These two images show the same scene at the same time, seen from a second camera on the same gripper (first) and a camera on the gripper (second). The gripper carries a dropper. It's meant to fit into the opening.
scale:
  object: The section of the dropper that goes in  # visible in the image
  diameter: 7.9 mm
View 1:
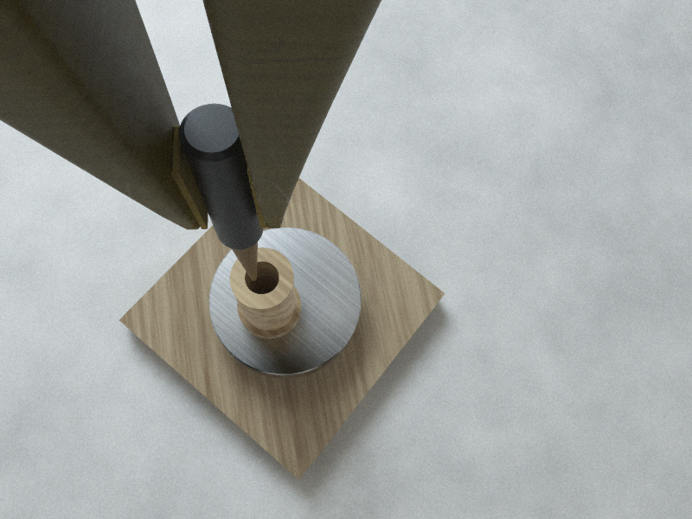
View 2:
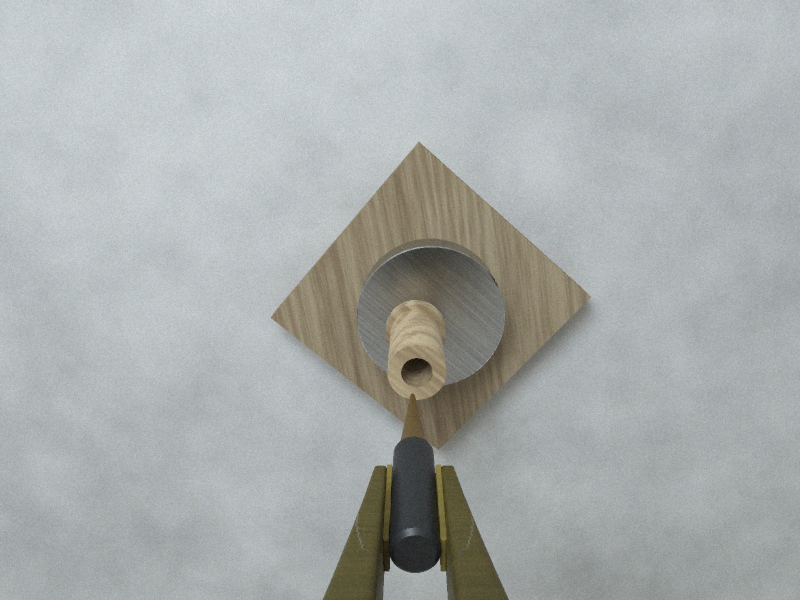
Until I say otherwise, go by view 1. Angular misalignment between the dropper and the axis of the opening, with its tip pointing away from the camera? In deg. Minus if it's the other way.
-2
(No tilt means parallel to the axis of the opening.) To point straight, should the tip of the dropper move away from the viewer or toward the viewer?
away
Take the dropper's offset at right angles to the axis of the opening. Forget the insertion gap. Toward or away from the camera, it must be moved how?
Away from the camera
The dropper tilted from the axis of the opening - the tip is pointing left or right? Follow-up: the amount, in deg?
Left, 1 degree
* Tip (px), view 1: (253, 278)
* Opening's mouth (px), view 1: (262, 277)
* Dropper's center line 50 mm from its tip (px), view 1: (233, 203)
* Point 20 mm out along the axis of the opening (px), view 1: (256, 258)
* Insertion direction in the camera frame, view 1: [-0.08, 0.30, 0.95]
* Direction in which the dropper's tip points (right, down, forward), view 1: [-0.08, 0.33, 0.94]
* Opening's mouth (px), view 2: (416, 372)
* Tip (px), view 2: (412, 395)
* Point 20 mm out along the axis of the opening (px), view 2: (417, 399)
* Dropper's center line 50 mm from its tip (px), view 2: (413, 480)
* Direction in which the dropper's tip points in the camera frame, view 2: [0.01, -0.25, 0.97]
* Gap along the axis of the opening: 1.09 cm
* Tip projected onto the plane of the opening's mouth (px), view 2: (412, 381)
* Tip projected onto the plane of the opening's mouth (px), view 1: (256, 287)
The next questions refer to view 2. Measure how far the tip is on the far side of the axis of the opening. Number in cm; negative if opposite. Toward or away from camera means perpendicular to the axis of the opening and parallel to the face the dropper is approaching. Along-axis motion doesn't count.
0.31
